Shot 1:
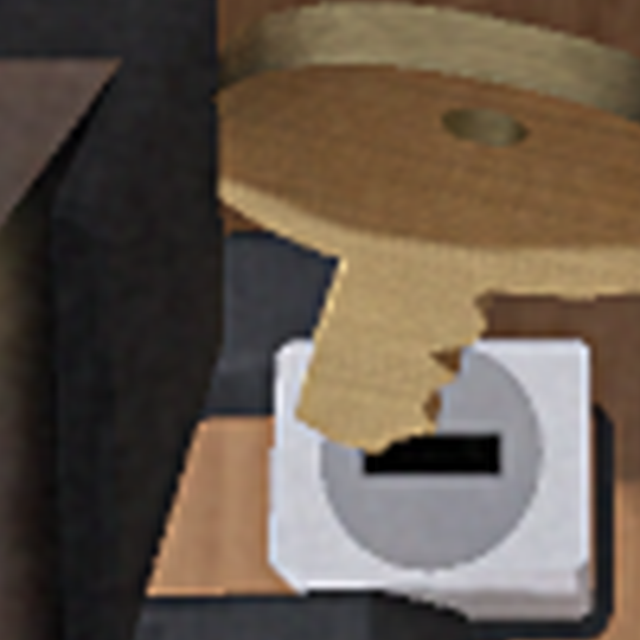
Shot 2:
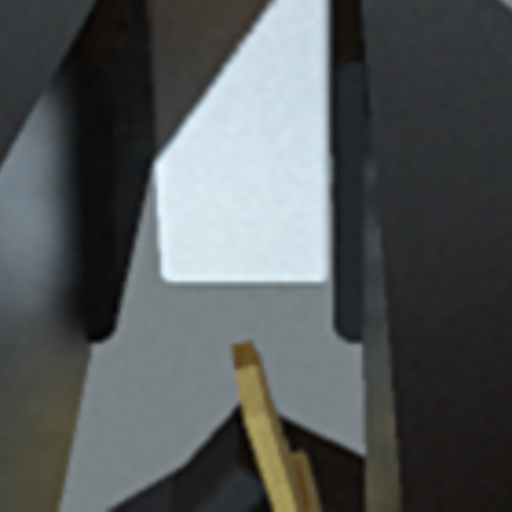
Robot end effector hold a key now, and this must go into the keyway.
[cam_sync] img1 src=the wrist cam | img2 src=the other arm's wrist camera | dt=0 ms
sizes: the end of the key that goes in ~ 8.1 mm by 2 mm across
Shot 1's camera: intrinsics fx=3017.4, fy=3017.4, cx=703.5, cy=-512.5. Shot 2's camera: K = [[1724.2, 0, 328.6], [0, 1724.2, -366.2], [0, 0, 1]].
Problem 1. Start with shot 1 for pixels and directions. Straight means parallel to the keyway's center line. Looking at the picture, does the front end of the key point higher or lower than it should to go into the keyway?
lower
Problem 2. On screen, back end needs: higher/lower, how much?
Lower, 8°
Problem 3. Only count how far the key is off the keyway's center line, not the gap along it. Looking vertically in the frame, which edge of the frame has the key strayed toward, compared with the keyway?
The bottom edge
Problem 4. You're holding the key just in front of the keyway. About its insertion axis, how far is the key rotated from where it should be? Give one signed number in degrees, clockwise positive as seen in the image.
+9°
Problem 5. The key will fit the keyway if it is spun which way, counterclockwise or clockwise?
counterclockwise
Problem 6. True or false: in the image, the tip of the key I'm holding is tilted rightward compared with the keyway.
False
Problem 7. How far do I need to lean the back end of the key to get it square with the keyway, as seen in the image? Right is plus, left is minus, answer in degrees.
-11°
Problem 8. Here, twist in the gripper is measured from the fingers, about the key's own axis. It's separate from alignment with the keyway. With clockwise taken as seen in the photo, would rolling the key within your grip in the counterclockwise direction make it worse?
No
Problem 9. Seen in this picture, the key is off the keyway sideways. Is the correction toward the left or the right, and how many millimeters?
Toward the right, 3 mm
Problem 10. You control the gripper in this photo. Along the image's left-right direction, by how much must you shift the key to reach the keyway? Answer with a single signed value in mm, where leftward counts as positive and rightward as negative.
-3 mm
